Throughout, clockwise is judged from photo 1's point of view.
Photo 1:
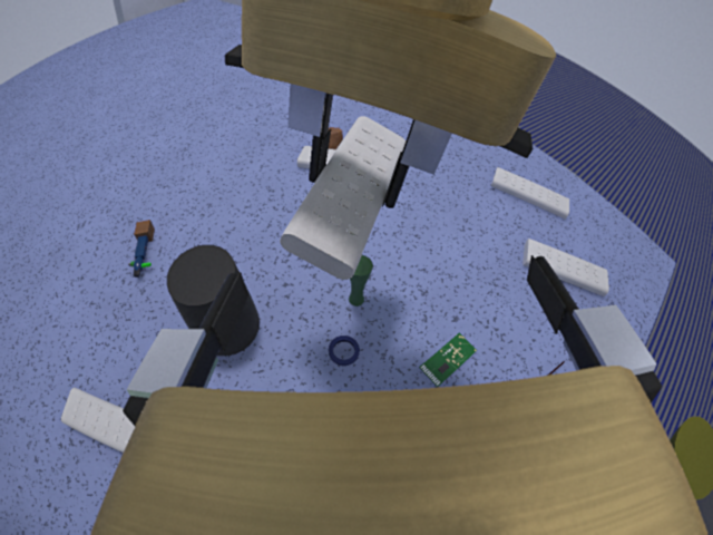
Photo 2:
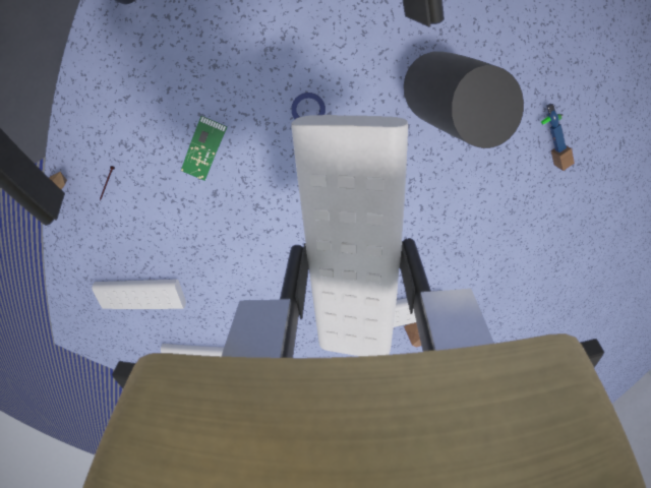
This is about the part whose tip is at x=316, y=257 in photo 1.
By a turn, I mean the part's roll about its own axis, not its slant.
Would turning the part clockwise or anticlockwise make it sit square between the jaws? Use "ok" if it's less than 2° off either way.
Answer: anticlockwise
